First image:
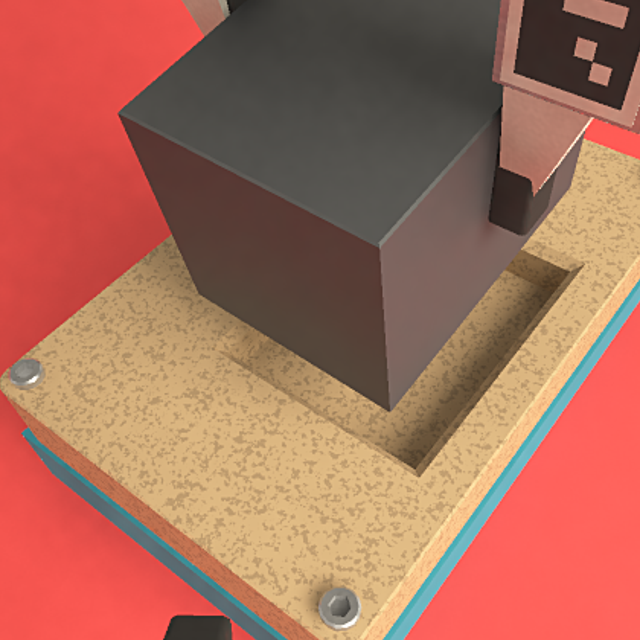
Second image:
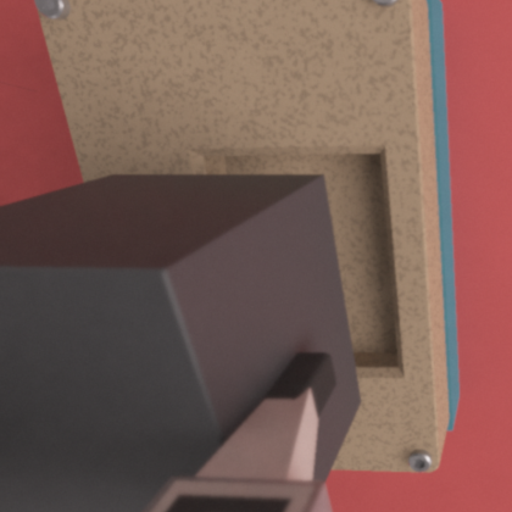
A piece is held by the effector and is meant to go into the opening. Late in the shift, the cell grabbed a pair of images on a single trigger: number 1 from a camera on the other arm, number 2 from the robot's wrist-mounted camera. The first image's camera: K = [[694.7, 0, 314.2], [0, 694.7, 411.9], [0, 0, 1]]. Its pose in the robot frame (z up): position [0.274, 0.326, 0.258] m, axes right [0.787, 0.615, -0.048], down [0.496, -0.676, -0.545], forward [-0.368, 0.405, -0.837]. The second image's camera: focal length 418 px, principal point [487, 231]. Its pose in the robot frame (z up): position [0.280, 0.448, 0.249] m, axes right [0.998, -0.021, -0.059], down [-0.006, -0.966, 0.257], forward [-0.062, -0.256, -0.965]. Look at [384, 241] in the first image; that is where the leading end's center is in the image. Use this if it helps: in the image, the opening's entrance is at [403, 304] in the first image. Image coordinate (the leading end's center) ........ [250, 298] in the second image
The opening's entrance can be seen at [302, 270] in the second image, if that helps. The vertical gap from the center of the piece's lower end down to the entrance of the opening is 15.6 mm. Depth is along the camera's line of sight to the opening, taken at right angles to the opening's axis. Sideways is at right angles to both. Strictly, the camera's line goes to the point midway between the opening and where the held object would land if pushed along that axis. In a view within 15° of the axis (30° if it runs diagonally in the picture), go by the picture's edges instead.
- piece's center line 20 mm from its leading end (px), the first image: [380, 160]
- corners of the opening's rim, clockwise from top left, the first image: [225, 345], [394, 184], [572, 265], [415, 464]
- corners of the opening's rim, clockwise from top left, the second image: [197, 157], [377, 153], [396, 371], [239, 369]
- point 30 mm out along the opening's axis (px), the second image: [227, 324]
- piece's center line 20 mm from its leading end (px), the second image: [188, 355]
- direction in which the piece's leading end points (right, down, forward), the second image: [0.06, -0.38, 0.92]
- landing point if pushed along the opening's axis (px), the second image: [286, 274]
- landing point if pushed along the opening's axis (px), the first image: [382, 298]

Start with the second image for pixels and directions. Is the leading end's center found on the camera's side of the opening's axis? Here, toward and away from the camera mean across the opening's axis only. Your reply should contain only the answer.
no

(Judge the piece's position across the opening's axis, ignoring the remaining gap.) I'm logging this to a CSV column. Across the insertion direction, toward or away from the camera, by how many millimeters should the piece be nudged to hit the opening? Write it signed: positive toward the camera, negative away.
4

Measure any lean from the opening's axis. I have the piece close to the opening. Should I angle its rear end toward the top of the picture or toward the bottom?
Top

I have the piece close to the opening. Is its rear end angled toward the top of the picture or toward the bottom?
Bottom

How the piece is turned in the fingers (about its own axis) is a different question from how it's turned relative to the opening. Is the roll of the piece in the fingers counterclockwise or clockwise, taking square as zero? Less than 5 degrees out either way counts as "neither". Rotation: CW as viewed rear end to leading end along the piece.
neither

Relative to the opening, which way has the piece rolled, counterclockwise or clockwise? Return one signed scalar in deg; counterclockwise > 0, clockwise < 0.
-1

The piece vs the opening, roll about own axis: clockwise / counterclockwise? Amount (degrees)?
1 degree clockwise

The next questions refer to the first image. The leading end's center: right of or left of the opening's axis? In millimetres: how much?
5 mm left

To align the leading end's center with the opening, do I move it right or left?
right
